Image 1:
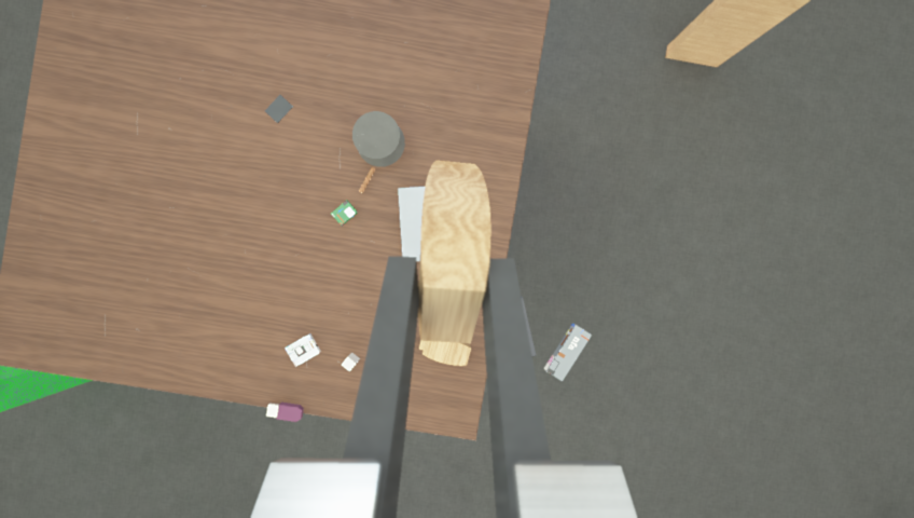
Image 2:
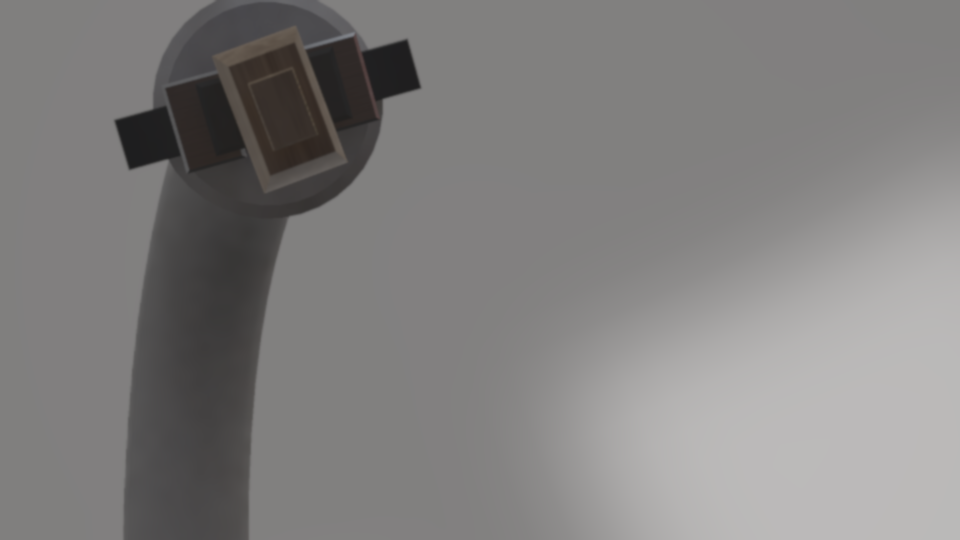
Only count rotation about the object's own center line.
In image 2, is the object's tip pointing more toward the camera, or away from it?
Toward
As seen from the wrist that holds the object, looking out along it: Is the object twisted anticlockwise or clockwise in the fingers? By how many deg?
5° clockwise
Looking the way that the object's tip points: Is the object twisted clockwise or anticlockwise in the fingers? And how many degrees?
5° clockwise
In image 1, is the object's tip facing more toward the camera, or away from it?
Away
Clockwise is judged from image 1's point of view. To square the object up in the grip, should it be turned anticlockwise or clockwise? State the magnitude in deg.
5° anticlockwise
